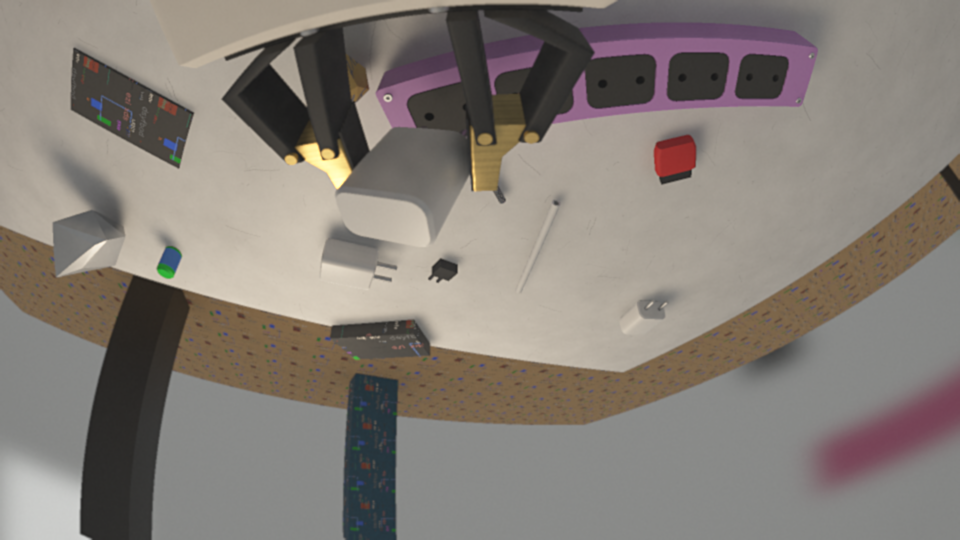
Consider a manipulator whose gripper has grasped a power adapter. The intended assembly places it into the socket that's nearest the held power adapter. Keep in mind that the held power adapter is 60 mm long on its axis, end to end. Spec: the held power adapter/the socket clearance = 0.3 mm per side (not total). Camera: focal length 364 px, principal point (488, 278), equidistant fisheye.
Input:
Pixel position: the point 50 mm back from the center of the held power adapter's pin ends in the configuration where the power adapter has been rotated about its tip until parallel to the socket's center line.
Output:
(439, 212)
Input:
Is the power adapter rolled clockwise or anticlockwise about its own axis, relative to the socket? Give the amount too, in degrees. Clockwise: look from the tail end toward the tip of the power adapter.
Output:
clockwise, 12°
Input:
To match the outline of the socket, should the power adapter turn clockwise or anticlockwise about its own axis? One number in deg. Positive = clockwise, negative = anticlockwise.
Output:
-12
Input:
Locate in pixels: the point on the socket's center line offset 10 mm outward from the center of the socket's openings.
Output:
(447, 123)
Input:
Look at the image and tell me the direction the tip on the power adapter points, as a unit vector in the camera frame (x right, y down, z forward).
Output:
[0.27, -0.76, 0.59]
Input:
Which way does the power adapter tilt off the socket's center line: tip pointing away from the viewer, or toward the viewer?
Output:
away
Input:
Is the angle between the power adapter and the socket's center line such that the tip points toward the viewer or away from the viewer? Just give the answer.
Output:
away
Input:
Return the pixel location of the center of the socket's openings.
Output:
(448, 111)
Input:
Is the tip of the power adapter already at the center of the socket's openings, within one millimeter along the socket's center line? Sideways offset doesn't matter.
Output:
no
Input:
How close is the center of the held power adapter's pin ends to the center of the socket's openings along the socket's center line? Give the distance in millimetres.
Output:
16 mm
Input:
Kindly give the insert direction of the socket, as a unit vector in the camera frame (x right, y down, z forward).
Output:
[-0.05, -0.84, 0.54]
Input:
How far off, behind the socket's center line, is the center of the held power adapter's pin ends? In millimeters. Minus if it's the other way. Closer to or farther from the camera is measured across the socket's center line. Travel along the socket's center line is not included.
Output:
1
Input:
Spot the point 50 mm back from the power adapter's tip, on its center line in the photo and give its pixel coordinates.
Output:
(394, 200)
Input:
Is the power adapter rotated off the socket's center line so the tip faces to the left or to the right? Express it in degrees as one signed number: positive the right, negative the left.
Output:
19
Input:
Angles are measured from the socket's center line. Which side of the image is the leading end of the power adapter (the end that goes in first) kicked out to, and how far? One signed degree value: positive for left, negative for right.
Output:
-19°
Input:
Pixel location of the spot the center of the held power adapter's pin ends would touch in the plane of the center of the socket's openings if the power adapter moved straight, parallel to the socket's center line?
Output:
(446, 113)
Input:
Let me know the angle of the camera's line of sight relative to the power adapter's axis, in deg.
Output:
37°
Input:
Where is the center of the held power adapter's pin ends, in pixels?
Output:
(444, 130)
